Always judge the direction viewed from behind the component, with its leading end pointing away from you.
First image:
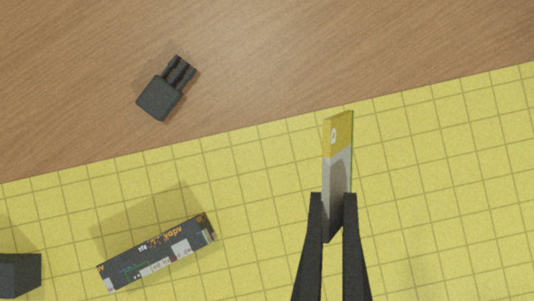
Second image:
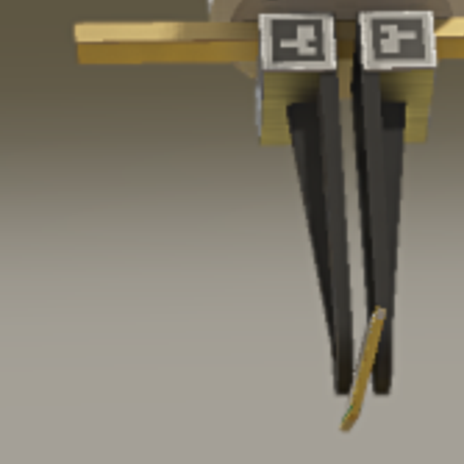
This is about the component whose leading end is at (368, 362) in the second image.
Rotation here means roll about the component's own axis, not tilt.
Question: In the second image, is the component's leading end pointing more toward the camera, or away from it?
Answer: toward
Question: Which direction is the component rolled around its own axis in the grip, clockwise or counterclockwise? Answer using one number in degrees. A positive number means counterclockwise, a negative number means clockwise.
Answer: 16
